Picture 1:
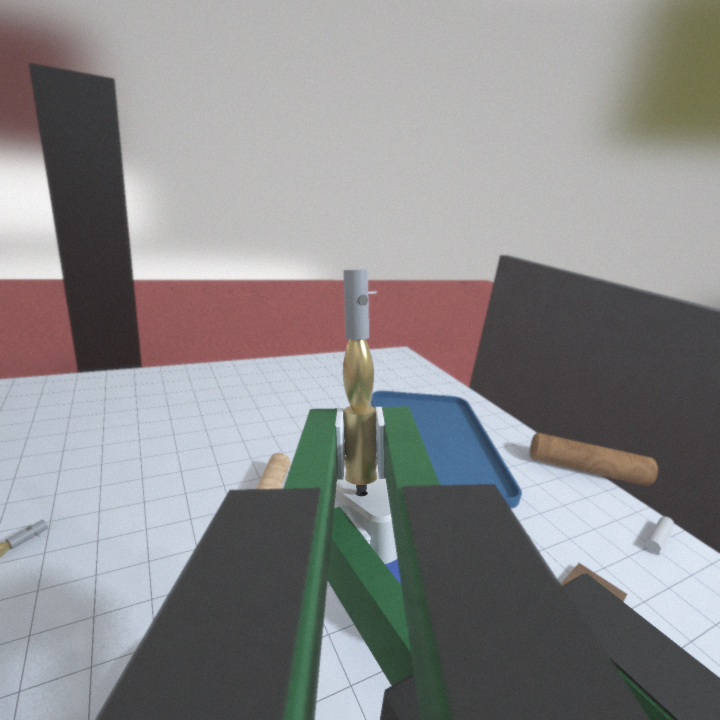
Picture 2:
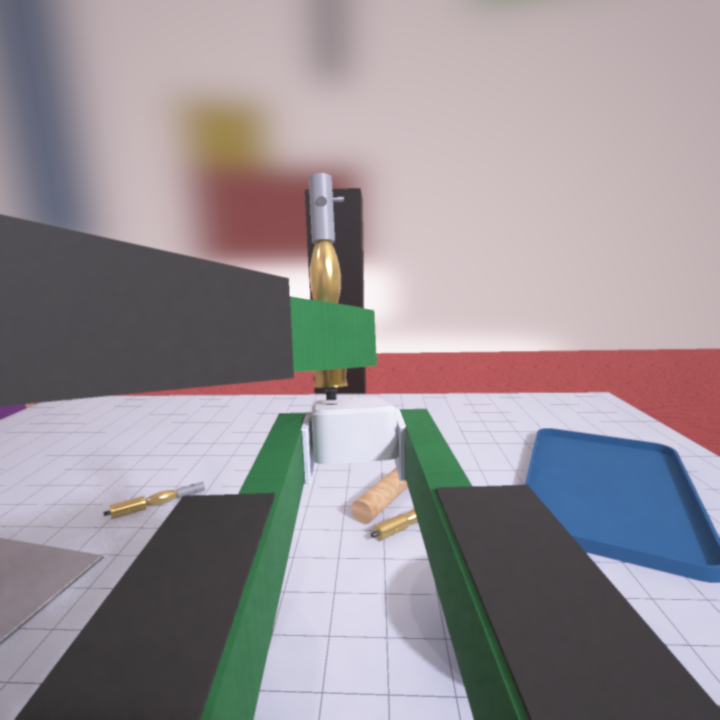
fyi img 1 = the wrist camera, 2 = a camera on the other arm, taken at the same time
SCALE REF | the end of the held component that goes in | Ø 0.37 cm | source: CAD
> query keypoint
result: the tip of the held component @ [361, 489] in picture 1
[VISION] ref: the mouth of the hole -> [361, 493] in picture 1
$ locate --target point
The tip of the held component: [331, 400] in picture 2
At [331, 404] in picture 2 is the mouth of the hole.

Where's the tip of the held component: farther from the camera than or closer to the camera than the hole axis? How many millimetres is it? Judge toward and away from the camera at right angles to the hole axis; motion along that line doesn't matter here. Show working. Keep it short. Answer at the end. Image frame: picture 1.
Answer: Picture 1: tip at [361, 489], hole at [361, 493]
Picture 2: tip at [331, 400], hole at [331, 404]
Let g be the gap along the axis, d the offset away from picture 1's camera, and s the offset to the right in picture 1
s ≈ 0.0 mm
In picture 1 it looks 1.2 mm out along the axis: 0.88 g + 0.48 d = 1.2
In picture 2 it looks 0.0 mm across the axis (right is positive): 0.55 d + 0.83 s = 0.0
Solving: g = 1.4 mm, d = 0.0 mm
Answer: 0.0 mm
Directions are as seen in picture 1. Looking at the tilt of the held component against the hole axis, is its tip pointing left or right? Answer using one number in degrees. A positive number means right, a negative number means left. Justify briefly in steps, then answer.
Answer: Tip at [361, 489]
50 mm back along its center line: [357, 348]
If it were straight, that would be at [357, 348]
The difference has a component of 0.2 px left
At about 3.09 px/mm, that's 0.2 / 3.09 = 0.1 mm
Its tail end leans asin(0.1 / 50) = 0° that way
Answer: 0
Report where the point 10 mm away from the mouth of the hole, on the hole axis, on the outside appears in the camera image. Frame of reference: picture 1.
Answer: [360, 466]
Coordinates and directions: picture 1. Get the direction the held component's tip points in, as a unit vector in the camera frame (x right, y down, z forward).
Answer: [0.03, 0.98, 0.22]
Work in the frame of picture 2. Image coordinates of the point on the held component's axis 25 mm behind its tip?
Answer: [327, 326]
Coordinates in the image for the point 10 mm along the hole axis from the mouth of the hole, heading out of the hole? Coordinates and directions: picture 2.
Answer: [330, 374]
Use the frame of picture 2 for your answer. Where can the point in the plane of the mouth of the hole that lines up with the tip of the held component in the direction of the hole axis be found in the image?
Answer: [331, 404]
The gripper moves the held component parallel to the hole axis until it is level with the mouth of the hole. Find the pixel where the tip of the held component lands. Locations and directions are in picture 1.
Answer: [361, 493]
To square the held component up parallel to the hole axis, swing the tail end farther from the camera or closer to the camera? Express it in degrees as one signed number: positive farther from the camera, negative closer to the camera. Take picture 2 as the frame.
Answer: 0
